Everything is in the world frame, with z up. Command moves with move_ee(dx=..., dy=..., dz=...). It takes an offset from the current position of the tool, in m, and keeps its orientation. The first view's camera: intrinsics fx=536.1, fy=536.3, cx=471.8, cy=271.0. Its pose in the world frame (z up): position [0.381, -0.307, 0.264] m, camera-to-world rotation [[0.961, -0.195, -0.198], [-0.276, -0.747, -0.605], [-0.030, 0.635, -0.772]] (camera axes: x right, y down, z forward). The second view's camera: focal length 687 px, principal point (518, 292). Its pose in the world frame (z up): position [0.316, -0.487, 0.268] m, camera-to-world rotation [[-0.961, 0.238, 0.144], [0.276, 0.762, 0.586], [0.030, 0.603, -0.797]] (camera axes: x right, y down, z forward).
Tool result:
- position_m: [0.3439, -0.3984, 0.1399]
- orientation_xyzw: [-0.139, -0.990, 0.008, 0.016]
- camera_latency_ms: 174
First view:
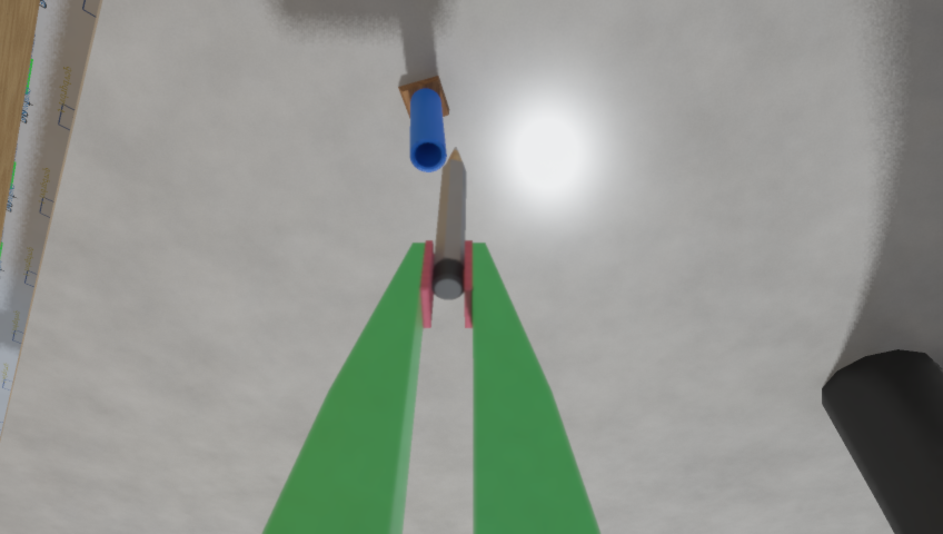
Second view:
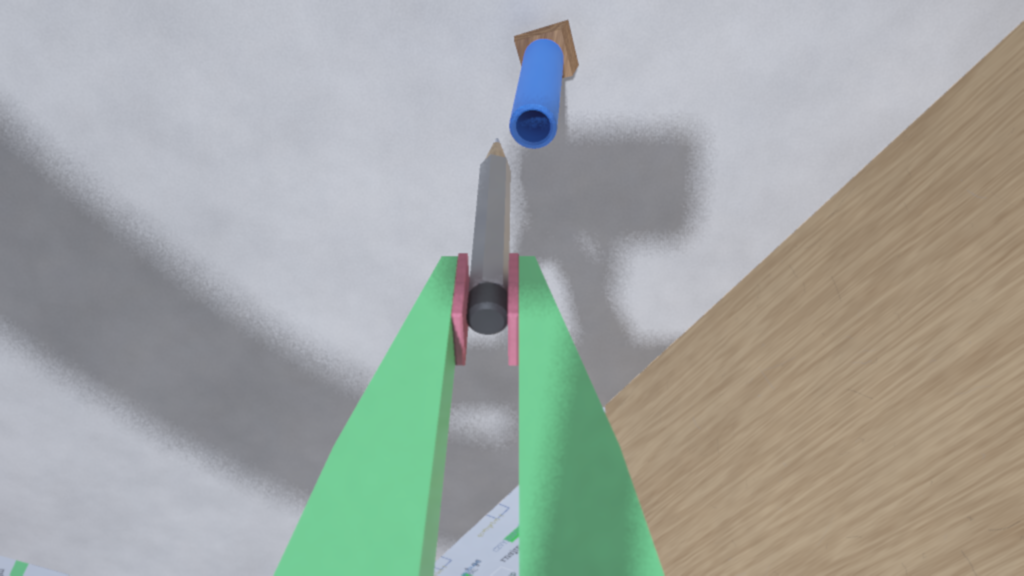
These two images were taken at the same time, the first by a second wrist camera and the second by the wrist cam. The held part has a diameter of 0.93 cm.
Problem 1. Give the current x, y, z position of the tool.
[0.3439, -0.3984, 0.1399]
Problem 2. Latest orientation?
[-0.139, -0.990, 0.008, 0.016]
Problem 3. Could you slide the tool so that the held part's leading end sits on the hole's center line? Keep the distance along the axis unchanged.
move_ee(dx=-0.0117, dy=-0.0005, dz=0.0014)
